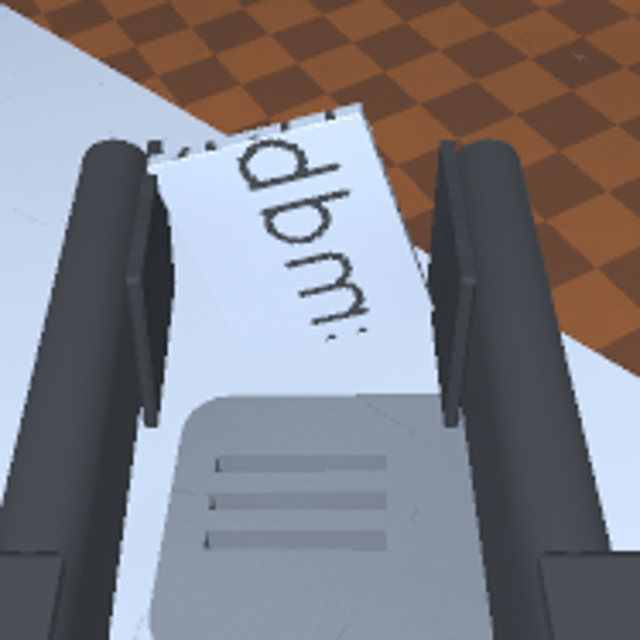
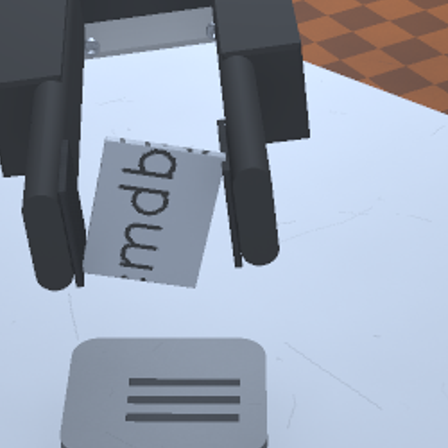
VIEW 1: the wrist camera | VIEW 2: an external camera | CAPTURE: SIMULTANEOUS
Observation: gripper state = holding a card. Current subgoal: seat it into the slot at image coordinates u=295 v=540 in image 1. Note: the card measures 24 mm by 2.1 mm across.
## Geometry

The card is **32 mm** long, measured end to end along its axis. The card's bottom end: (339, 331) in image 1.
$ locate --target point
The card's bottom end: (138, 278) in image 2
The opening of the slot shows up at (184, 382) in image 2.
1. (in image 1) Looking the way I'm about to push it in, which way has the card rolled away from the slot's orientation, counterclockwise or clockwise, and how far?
Counterclockwise, 4°.
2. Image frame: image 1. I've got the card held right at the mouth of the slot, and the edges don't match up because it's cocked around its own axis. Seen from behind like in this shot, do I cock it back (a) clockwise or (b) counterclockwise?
a
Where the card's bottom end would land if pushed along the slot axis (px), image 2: (144, 401)
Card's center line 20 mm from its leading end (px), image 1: (287, 215)
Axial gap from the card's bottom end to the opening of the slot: 33.2 mm
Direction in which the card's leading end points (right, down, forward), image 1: [0.31, 0.78, 0.55]
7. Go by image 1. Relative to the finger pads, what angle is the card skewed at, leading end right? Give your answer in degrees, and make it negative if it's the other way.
18
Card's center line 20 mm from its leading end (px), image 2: (155, 197)
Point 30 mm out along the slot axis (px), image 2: (180, 271)
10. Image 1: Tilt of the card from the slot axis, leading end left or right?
Right
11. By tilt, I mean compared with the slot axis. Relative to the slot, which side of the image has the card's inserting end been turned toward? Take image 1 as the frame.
Right
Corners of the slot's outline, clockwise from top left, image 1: (205, 531), (387, 531), (387, 550), (203, 549)
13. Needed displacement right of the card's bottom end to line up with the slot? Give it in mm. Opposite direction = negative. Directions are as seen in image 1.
-9.5
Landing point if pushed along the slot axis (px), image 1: (358, 495)
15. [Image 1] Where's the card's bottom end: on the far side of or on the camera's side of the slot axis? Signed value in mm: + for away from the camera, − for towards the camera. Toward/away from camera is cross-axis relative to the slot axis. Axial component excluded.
5.2
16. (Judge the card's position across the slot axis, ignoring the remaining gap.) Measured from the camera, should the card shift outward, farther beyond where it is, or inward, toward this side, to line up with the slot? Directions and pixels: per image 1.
Inward
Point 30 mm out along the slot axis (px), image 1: (269, 394)
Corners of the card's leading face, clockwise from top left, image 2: (81, 267), (194, 283), (195, 288), (81, 273)
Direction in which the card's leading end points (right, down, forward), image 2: [-0.16, 0.83, 0.54]
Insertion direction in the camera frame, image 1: [0.10, 0.81, 0.57]
